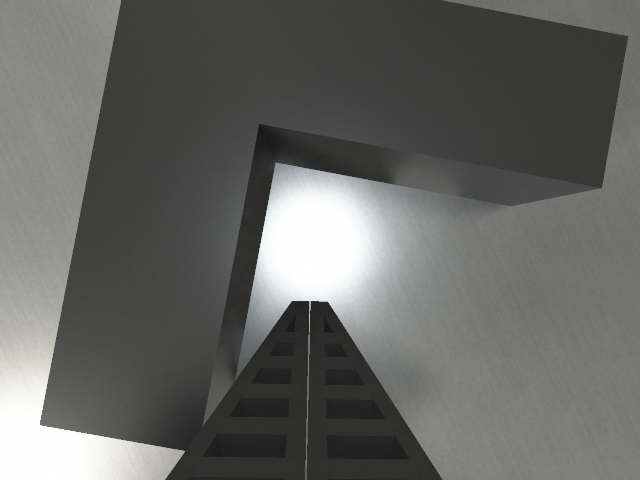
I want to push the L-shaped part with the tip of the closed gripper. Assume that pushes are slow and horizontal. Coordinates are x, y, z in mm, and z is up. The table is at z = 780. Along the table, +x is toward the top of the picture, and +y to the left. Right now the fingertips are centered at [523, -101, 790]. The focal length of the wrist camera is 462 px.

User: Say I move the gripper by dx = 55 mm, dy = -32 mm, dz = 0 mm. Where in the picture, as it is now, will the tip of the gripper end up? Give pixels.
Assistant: [455, 56]

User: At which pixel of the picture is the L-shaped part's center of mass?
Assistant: [288, 165]

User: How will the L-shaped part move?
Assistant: It slides, and turns counterclockwise by about 30° (seen from above).

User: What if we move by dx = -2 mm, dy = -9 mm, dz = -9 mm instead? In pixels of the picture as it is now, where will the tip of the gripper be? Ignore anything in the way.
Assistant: [349, 314]
